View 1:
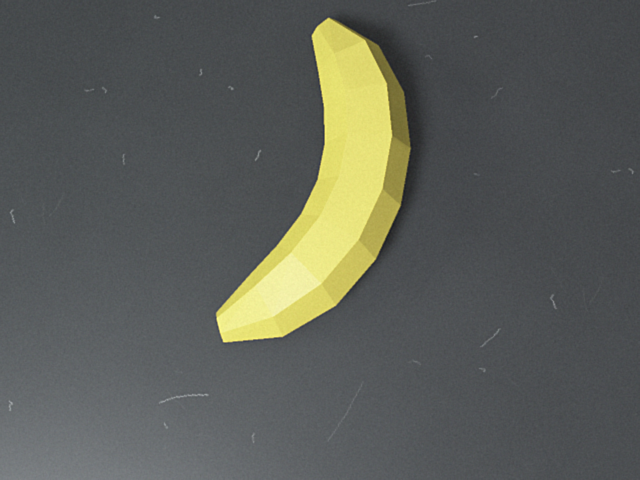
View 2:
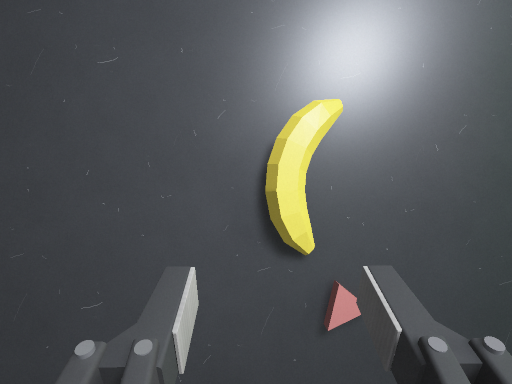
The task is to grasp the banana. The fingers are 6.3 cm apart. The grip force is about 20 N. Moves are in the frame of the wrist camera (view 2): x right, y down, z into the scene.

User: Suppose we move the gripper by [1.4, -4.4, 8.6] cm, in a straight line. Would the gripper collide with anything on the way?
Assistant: No.

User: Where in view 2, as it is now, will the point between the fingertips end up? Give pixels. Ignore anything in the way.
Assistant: [289, 180]

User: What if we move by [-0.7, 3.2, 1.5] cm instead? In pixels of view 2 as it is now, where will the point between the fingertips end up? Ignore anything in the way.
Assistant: [259, 347]

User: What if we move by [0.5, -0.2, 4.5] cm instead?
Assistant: [281, 254]

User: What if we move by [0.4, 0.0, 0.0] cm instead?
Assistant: [287, 285]

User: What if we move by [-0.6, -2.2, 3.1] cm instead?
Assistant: [261, 221]
